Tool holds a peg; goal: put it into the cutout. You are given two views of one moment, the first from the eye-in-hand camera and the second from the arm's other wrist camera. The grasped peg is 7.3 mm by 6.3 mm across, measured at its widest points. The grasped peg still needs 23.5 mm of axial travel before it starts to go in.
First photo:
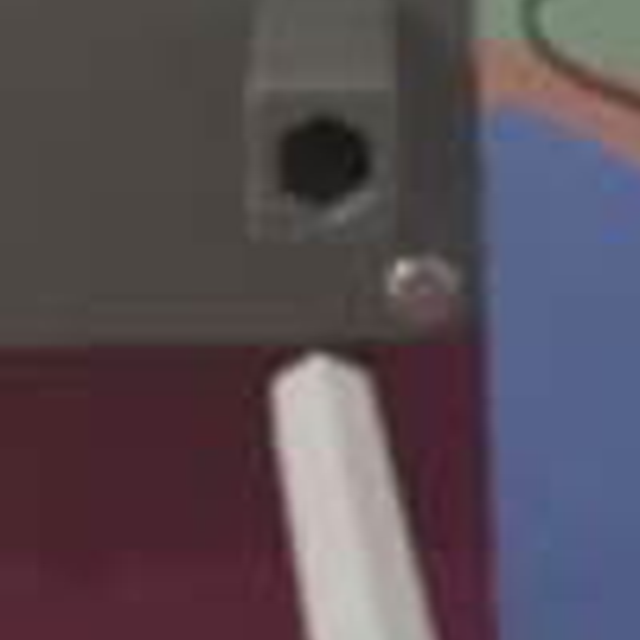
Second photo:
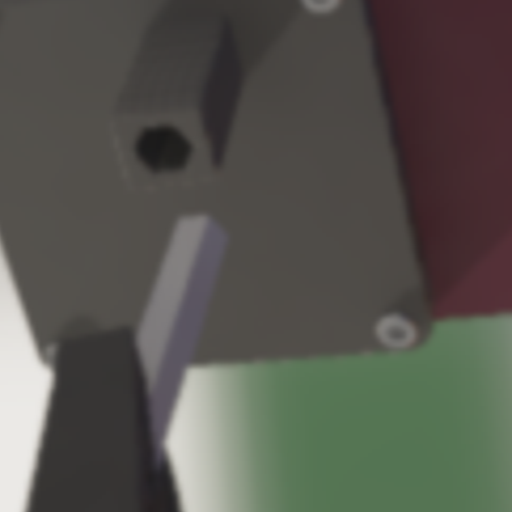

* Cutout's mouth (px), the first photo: (324, 166)
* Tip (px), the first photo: (321, 403)
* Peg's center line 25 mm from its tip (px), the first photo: (360, 593)
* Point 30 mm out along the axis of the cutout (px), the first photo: (318, 321)
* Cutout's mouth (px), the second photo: (163, 149)
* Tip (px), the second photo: (199, 239)
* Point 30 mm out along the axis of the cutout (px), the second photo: (123, 274)
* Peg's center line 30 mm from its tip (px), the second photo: (157, 366)
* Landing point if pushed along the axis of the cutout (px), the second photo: (225, 143)
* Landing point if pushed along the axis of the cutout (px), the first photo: (325, 273)
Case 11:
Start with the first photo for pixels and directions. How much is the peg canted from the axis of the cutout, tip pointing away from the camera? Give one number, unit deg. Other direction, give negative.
-1
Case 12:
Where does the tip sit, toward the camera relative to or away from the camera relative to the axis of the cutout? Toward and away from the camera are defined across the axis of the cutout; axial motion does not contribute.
Away
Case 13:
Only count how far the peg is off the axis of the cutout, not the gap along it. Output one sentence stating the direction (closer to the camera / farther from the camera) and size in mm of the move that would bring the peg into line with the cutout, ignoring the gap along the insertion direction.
Move it 8.6 mm closer to the camera.
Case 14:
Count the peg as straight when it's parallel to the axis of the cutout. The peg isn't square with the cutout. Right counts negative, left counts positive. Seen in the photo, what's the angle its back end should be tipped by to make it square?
6°
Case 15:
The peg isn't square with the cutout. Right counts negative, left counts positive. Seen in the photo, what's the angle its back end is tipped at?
-6°
